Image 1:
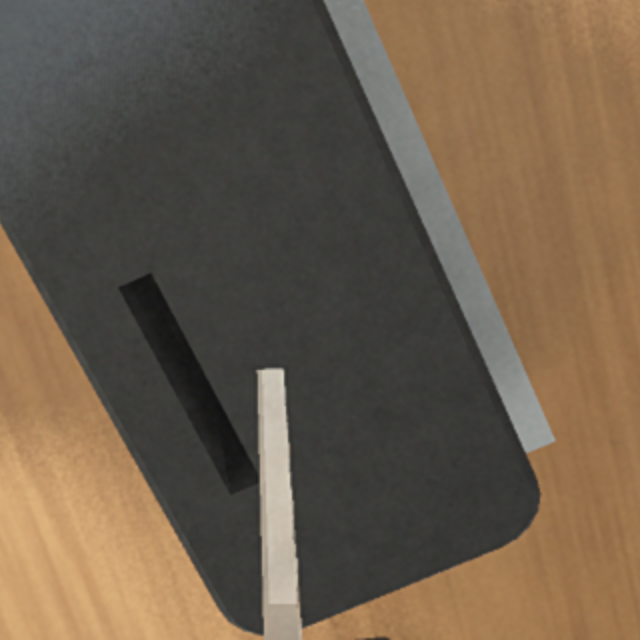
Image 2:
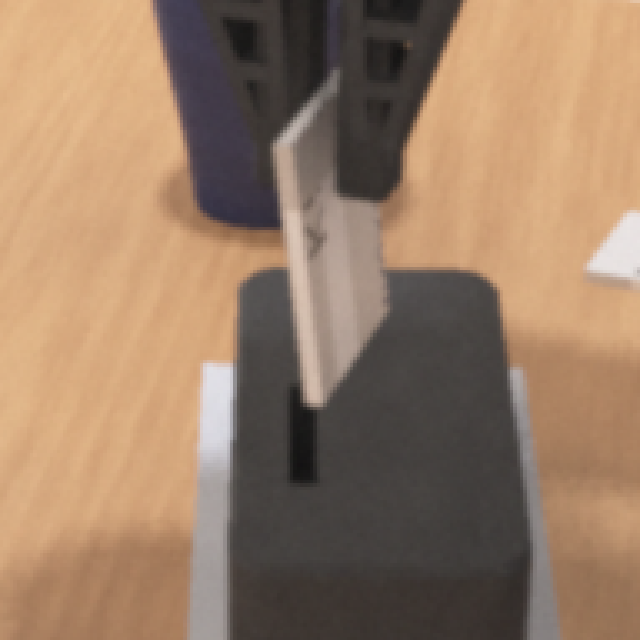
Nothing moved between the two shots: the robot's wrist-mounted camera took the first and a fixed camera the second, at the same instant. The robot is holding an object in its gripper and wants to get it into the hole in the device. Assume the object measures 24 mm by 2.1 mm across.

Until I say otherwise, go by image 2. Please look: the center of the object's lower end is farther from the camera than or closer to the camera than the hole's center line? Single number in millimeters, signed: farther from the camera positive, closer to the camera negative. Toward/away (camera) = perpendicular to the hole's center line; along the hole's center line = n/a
-4.2

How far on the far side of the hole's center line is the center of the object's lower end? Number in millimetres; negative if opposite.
-4.2

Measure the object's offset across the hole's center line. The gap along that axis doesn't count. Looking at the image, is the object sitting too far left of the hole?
No

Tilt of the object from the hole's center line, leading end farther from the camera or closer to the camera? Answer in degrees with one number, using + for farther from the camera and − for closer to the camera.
1

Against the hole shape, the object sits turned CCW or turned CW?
CW
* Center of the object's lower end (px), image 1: (279, 487)
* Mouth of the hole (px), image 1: (192, 387)
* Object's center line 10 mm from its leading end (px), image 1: (283, 578)
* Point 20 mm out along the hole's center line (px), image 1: (211, 533)
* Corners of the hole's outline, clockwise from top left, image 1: (117, 287), (151, 272), (262, 481), (230, 495)
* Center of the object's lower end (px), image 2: (348, 356)
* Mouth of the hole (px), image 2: (303, 433)
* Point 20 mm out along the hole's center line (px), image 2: (305, 282)
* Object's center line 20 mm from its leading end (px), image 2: (330, 199)
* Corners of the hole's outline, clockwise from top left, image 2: (289, 384), (316, 384), (317, 485), (288, 484)
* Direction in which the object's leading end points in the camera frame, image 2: [0.12, 0.82, 0.56]
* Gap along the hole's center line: 12.5 mm
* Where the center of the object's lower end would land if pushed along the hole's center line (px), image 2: (346, 450)
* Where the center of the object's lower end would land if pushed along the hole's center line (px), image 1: (259, 401)

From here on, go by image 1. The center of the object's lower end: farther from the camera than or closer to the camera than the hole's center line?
Farther

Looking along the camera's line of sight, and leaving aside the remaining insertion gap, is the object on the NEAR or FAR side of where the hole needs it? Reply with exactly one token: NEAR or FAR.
FAR
